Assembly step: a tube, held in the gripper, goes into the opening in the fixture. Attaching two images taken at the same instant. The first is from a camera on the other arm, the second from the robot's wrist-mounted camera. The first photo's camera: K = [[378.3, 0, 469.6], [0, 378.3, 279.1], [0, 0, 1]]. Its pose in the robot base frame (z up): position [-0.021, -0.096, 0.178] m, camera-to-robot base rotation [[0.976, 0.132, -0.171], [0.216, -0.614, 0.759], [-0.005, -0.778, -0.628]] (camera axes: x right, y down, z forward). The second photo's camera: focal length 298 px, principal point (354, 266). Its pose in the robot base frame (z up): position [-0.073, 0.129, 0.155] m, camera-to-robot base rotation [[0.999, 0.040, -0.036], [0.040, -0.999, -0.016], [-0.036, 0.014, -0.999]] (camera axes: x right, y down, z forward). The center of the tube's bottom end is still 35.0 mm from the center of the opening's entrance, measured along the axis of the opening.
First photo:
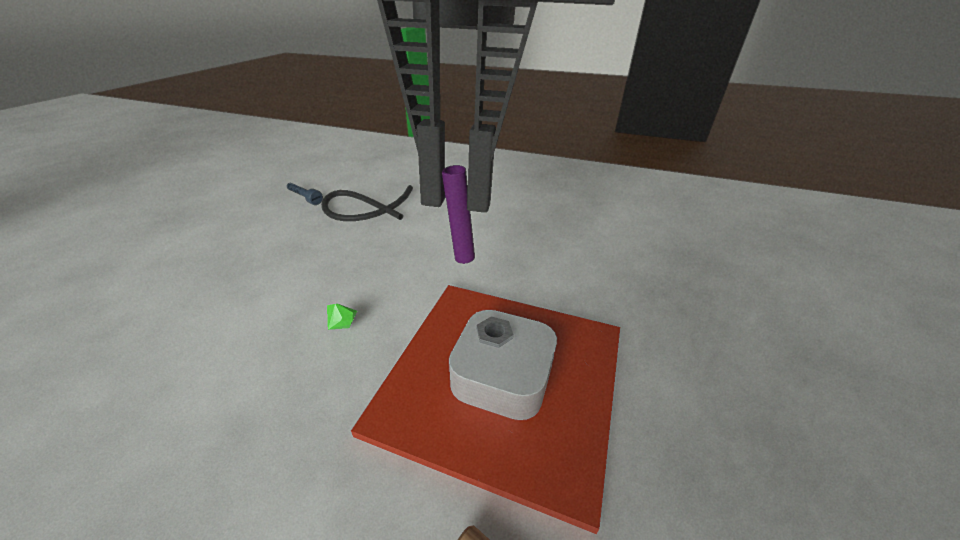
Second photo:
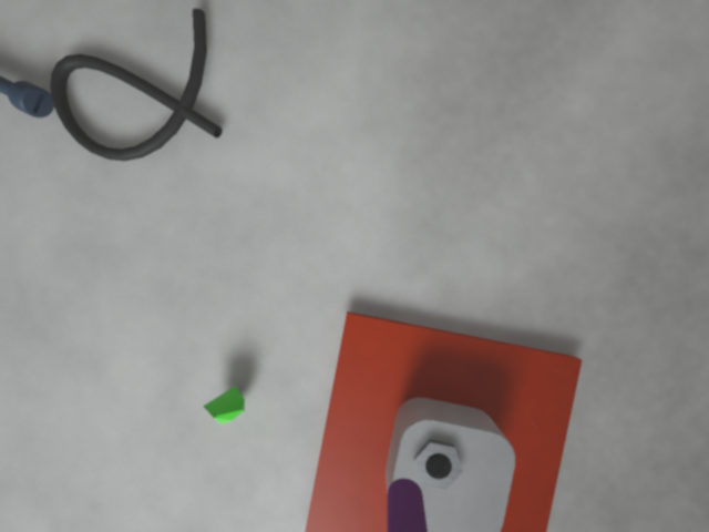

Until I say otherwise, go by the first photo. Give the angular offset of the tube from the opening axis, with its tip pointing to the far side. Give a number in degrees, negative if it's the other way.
+1
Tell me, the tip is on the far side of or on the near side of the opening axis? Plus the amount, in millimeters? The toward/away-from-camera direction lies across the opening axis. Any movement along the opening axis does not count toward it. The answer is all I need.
far side, 17.4 mm
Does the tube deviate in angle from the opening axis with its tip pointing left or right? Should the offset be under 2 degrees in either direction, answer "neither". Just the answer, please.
right
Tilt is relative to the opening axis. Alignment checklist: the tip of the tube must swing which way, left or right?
left
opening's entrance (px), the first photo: (494, 329)
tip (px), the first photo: (464, 257)
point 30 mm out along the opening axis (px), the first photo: (497, 287)
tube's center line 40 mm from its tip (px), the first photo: (455, 186)
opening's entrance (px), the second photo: (438, 466)
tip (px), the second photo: (405, 495)
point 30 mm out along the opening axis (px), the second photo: (461, 530)
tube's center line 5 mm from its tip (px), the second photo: (405, 509)
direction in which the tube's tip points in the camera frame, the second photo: [0.12, -0.05, 0.99]
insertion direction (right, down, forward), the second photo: [0.04, -0.01, 1.00]
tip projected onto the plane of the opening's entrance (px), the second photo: (394, 430)
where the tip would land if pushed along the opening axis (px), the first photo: (465, 307)
